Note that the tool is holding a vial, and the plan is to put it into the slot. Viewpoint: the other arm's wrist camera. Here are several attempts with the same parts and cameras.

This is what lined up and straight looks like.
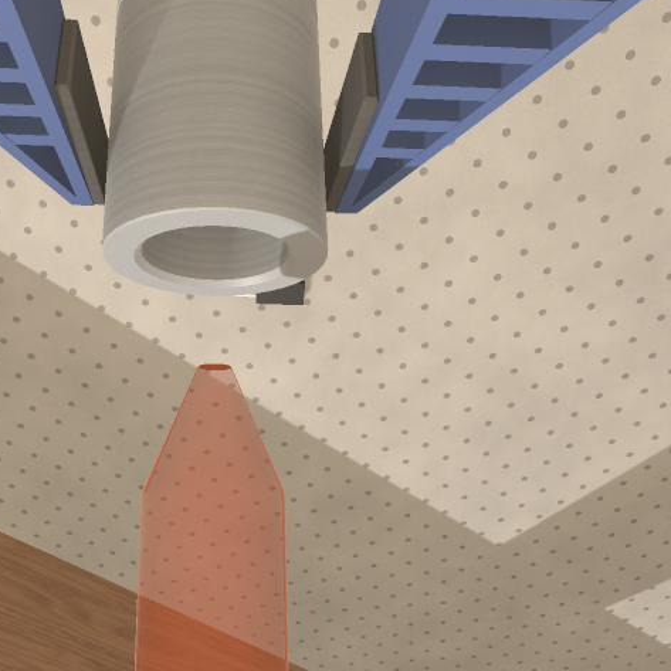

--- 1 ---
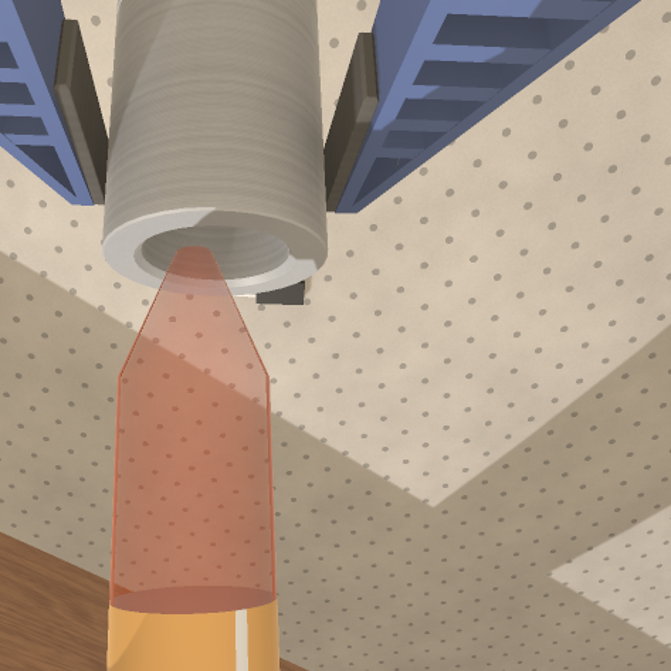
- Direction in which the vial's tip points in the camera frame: [-0.02, -0.96, 0.26]

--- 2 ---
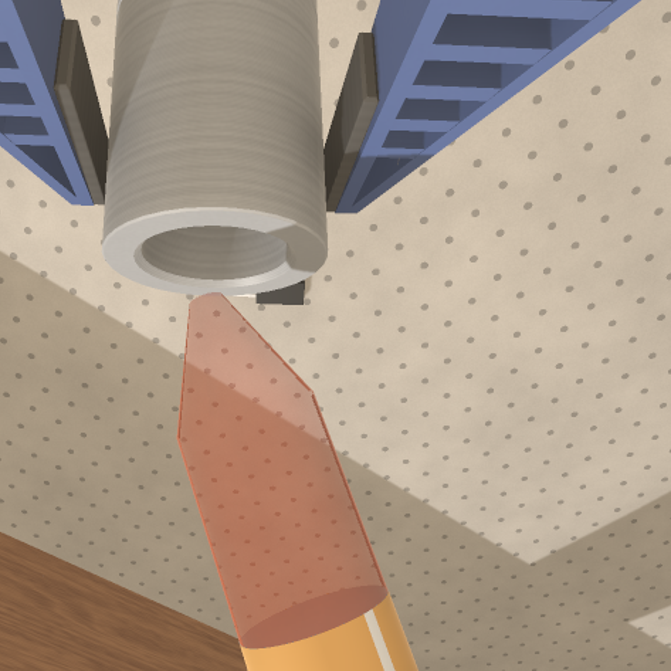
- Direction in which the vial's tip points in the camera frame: [-0.32, -0.91, 0.25]

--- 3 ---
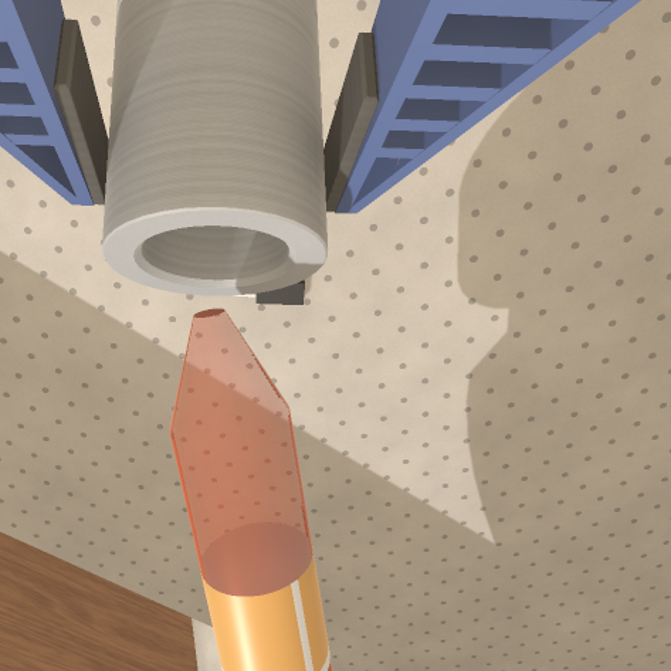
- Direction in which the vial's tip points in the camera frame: [-0.17, -0.95, -0.27]

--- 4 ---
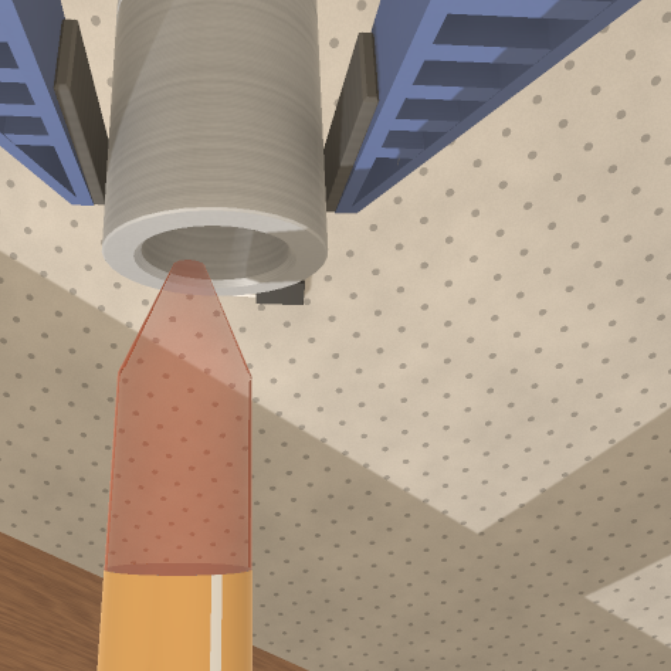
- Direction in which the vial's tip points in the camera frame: [0.01, -0.96, 0.29]

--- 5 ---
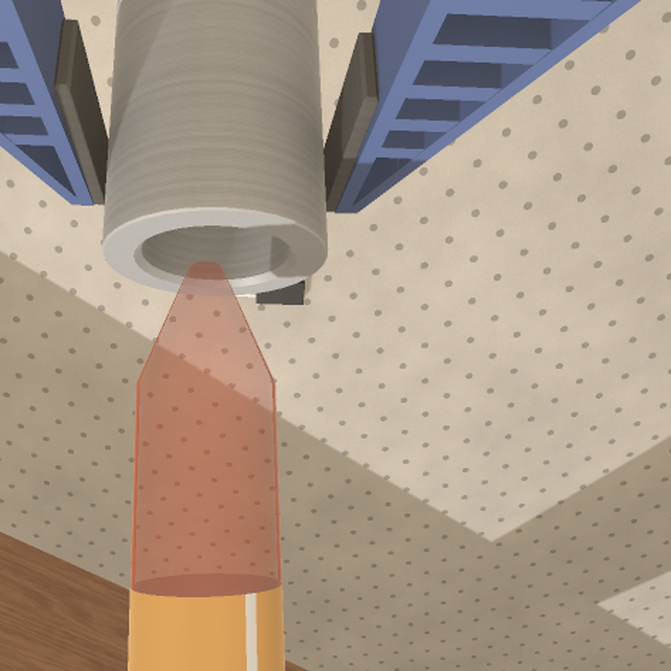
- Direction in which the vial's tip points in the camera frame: [-0.02, -0.97, 0.25]

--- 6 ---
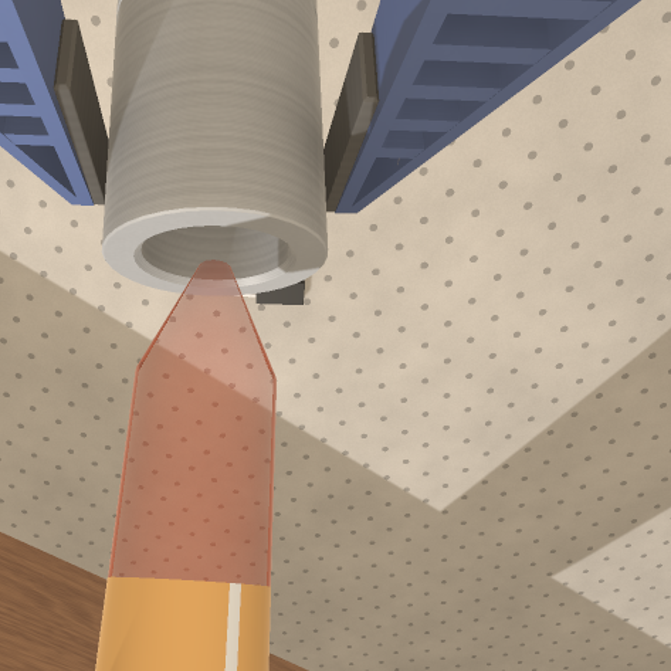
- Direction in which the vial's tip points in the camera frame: [0.05, -0.91, 0.41]

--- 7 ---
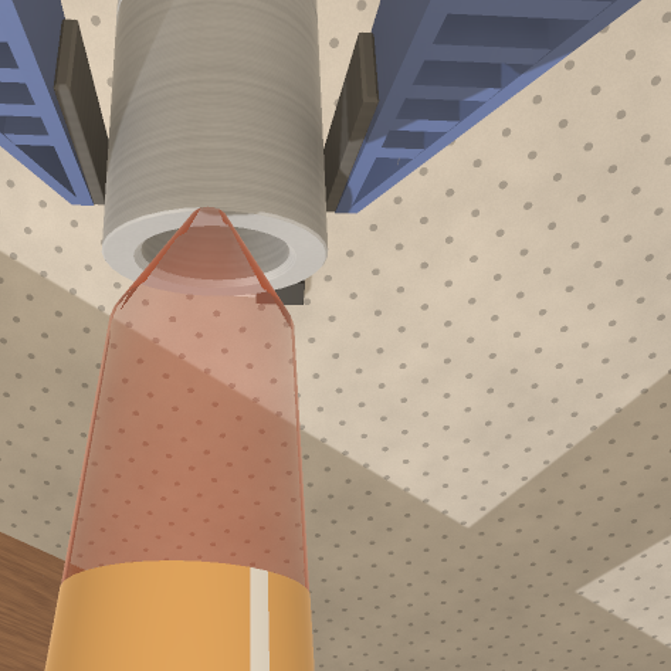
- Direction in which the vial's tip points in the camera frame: [0.01, -0.79, 0.61]
